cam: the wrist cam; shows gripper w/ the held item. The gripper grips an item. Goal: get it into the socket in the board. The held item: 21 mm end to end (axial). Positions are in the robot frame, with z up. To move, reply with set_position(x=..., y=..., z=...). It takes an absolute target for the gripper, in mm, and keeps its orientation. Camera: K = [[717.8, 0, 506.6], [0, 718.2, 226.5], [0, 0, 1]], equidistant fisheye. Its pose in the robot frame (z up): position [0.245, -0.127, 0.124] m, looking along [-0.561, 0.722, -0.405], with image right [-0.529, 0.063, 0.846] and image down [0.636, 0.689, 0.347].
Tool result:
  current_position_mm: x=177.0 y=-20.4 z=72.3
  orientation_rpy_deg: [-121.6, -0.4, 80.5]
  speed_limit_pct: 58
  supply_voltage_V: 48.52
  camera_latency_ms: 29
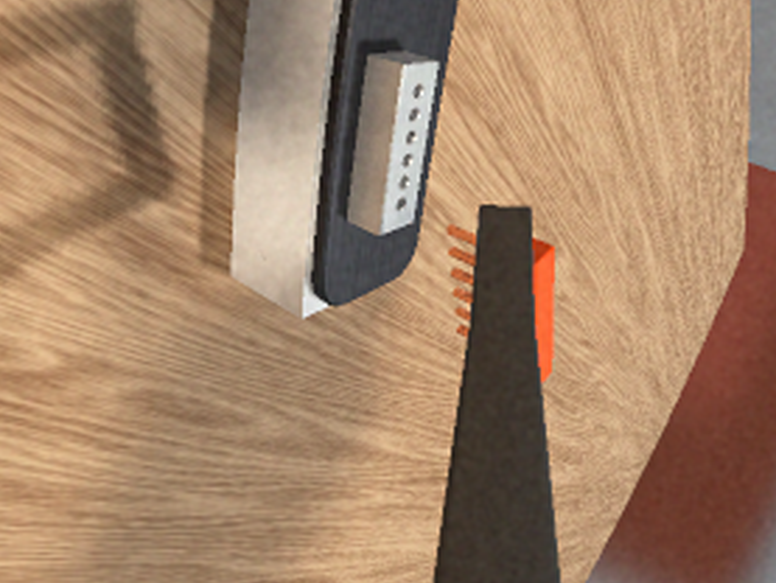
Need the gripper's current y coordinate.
-20.4

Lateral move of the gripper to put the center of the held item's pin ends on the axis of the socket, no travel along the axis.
set_position(x=159.0, y=-31.5, z=72.3)
